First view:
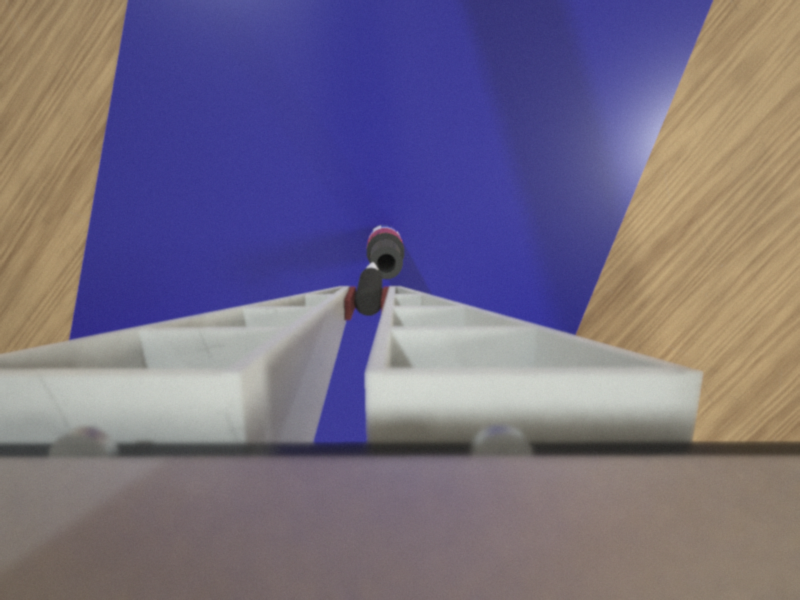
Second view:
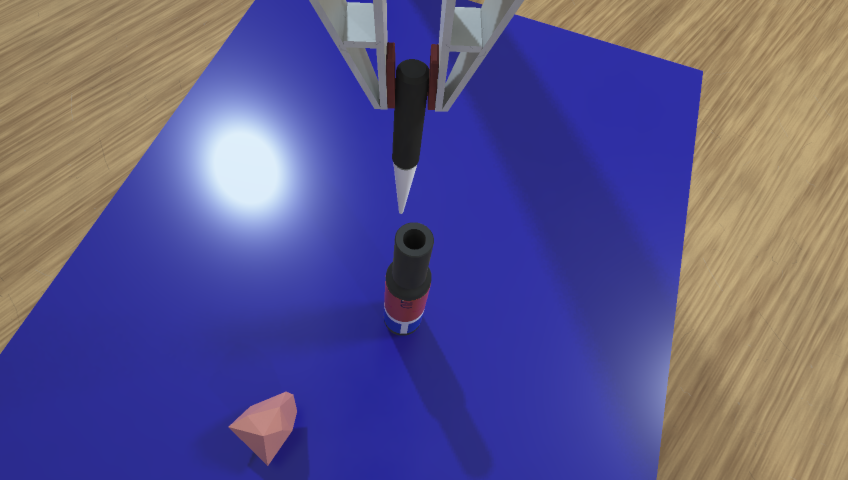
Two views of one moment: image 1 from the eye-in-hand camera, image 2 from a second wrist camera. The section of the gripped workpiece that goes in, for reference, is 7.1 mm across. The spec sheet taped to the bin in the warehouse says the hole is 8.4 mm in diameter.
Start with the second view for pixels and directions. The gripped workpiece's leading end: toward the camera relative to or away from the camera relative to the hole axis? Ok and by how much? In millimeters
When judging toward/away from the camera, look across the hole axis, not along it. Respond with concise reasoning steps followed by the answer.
Tip at (401,212), hole at (414,239)
Gap along the axis ≈ 15.6 mm
Pushed straight in, it lands at (399,233)
Its miss has a component of 4.1 px away from the camera
Scale that way ≈ 2.48 px/mm
Offset = 4.1 / 2.48 = 1.7 mm
Final answer: 1.7 mm away
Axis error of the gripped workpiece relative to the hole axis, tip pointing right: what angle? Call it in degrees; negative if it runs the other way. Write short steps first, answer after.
Tip at (401,212)
50 mm back along its center line: (409,113)
If it were straight, that would be at (410,113)
The difference has a component of 0.5 px left
At about 4.01 px/mm, that's 0.5 / 4.01 = 0.1 mm
Its rear end leans asin(0.1 / 50) = 0° that way
Final answer: 0
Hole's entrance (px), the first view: (386,263)
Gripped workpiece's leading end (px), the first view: (372,264)
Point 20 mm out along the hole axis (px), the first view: (387,271)
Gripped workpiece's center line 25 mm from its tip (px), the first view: (371,275)
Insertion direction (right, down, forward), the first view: [-0.04, -0.23, 0.97]
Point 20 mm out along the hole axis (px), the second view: (418,211)
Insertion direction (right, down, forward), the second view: [-0.08, 0.44, 0.89]
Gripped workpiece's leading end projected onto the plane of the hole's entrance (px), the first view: (373,258)
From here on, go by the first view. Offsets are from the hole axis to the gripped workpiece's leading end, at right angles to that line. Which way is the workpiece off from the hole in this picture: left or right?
left
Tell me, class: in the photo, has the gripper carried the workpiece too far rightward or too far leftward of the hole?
It has carried it too far leftward.
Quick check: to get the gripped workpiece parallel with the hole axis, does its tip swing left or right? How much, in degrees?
0°
